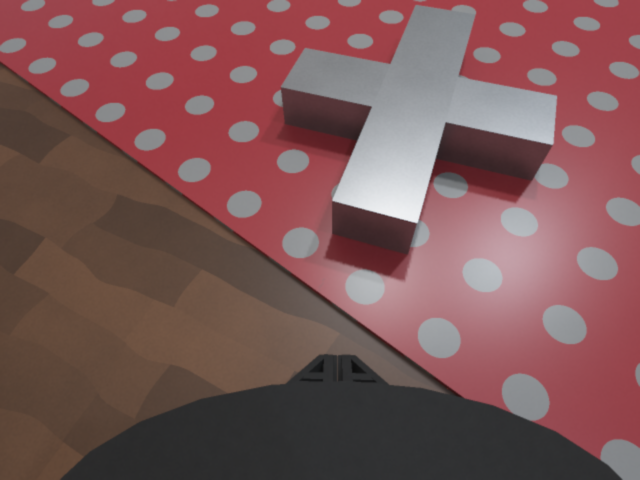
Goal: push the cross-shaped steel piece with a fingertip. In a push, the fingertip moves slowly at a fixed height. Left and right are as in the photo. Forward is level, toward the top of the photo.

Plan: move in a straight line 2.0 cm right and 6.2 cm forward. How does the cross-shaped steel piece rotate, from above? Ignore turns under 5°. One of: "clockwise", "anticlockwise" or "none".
none

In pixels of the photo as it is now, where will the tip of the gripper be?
(392, 179)

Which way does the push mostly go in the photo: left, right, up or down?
up
